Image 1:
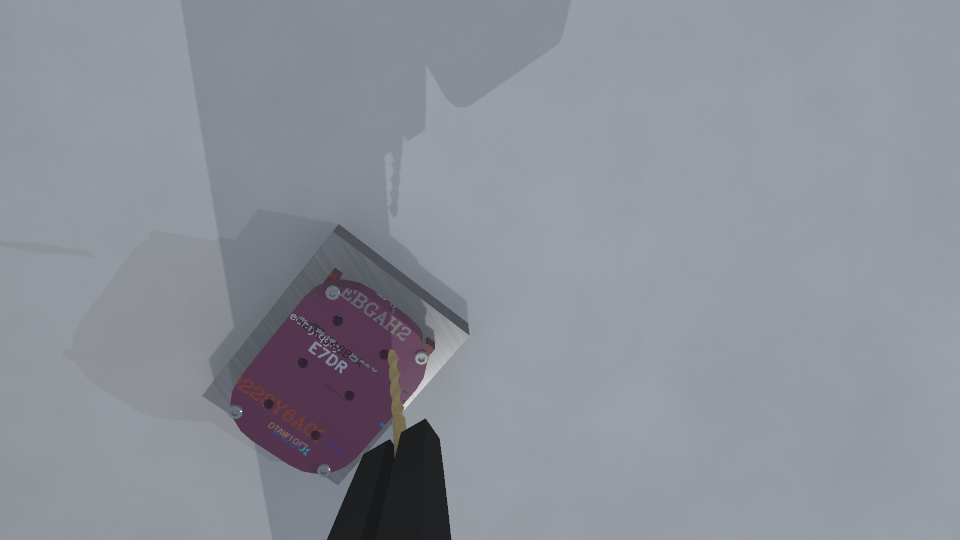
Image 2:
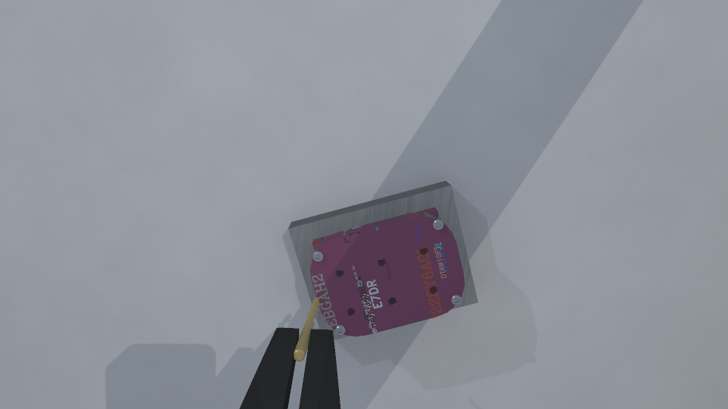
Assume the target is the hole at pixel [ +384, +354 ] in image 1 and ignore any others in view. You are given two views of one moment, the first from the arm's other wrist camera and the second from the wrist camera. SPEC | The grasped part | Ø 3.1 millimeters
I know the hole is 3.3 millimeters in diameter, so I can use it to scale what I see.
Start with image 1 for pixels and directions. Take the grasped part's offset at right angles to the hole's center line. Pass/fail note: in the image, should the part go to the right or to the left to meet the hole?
To the left
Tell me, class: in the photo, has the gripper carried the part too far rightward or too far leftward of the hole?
It has carried it too far rightward.
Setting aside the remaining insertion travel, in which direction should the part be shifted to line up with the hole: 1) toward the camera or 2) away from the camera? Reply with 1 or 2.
2
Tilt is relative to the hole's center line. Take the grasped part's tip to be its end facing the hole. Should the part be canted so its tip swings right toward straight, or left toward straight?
Right
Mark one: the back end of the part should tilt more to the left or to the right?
left
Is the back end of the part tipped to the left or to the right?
right
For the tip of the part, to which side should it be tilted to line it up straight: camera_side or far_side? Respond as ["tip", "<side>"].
["tip", "far_side"]
